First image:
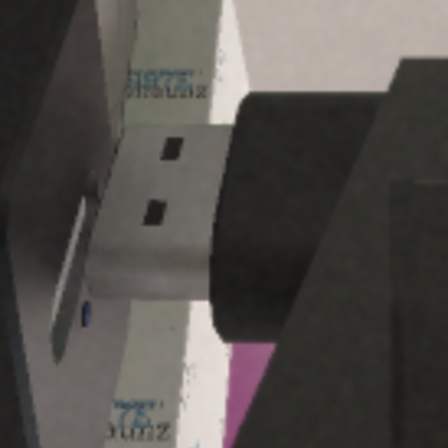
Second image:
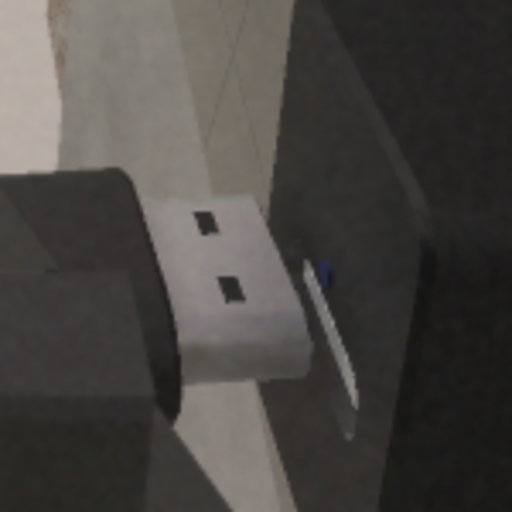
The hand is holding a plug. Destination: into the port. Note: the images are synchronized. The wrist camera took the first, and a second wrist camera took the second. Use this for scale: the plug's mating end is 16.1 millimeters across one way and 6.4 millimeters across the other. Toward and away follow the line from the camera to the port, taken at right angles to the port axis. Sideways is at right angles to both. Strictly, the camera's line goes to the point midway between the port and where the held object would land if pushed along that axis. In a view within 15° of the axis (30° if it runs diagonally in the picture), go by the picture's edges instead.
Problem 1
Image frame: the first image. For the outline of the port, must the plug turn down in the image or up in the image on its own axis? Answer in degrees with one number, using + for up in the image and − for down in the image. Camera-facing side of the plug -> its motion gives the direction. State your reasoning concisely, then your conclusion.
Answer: Across its leading end, its midline runs from (86, 284) to (131, 137)
Matched to the port, that would run from (86, 284) to (131, 137)
So it's rolled about 0°
Answer: 0
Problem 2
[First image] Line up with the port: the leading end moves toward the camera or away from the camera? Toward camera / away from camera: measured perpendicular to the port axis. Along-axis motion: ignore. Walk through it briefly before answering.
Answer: The first image: leading end at (110, 206), port at (76, 262)
The second image: leading end at (277, 280), port at (320, 331)
Let g be the gap along the axis, d the offset away from the first image's camera, and s the offset downward in the first image
s ≈ -4.4 mm
In the first image it looks 2.5 mm out along the axis: 0.97 g + 0.23 d = 2.5
In the second image it looks -3.9 mm across the axis (down is positive): -0.99 d + 0.12 s = -3.9
Solving: g = 1.8 mm, d = 3.4 mm
Answer: Toward
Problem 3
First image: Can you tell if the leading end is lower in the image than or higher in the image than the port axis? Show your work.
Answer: Leading end at (110, 206), port at (76, 262)
Gap along the axis ≈ 1.7 mm
Pushed straight in, it lands at (91, 206)
Its miss has a component of 56.3 px up in the image
Scale that way ≈ 12.87 px/mm
Offset = 56.3 / 12.87 = 4.4 mm
Answer: Higher
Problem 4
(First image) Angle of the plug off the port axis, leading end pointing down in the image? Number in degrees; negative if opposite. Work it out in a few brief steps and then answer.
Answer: Leading end at (110, 206)
10 mm back along its center line: (220, 207)
If it were straight, that would be at (221, 206)
The difference has a component of 1.3 px down in the image
At about 12.5 px/mm, that's 1.3 / 12.5 = 0.1 mm
Its rear end leans asin(0.1 / 10) = 1° that way, so its leading end points up in the image
Answer: -1
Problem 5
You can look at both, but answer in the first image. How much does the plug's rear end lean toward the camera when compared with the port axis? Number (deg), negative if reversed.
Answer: 3
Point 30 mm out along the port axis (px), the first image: (427, 263)
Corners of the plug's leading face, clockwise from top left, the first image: (127, 111), (135, 163), (90, 312), (81, 256)
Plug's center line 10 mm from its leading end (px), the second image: (160, 288)
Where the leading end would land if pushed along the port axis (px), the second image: (298, 279)
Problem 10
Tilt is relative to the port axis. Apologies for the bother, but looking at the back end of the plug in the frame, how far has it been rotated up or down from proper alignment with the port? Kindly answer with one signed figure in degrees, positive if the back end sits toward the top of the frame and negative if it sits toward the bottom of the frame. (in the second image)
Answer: -3°
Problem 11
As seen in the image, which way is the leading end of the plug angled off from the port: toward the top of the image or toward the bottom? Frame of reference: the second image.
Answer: top
